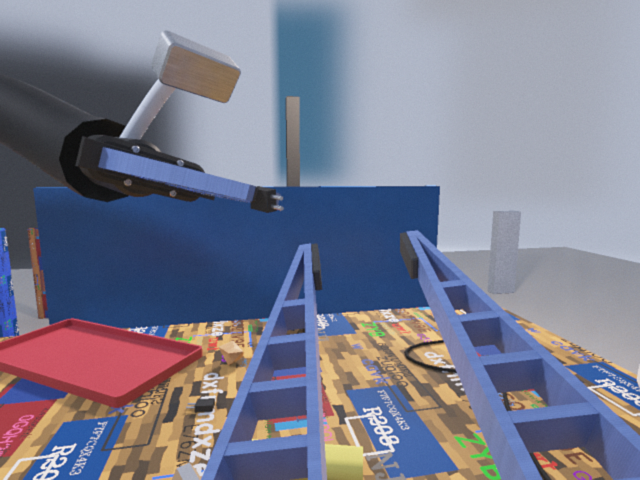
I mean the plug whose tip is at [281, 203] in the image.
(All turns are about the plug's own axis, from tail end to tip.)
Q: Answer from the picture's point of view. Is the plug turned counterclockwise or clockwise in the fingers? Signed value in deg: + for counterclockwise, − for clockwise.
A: +22
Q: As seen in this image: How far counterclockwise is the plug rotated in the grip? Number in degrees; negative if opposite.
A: +22
